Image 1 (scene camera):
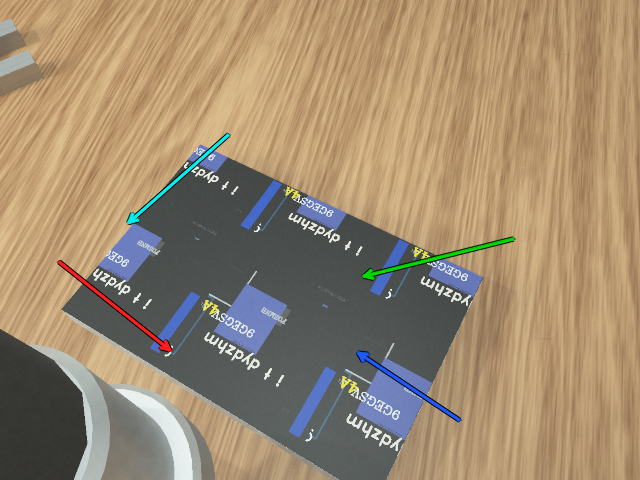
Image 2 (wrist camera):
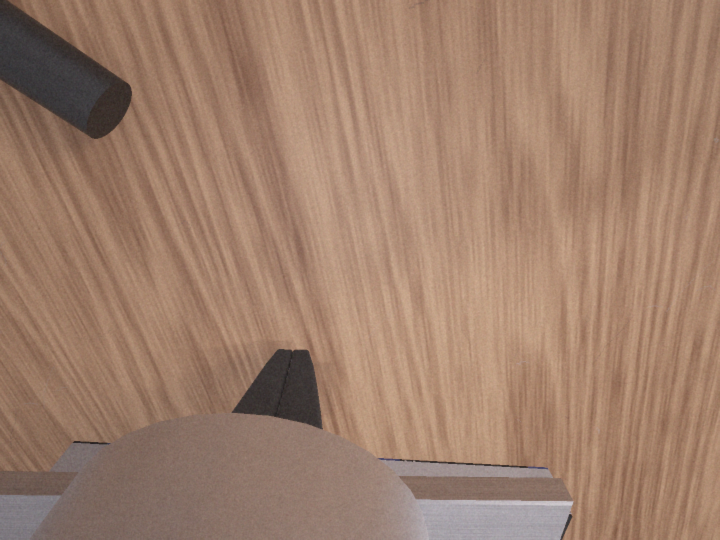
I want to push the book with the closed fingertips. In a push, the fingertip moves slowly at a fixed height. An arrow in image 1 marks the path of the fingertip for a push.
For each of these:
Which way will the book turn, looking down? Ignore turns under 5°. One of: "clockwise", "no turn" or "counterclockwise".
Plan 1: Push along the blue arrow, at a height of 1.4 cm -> no turn
